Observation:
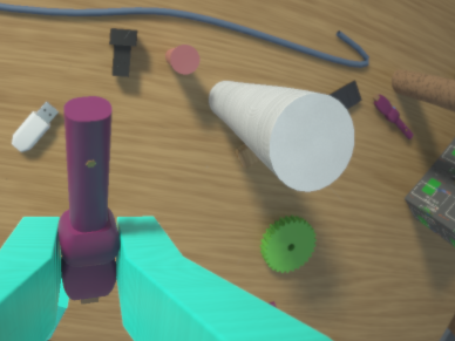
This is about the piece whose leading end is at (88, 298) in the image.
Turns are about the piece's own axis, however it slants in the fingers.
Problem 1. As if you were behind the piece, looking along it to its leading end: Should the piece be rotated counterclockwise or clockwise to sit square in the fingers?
clockwise
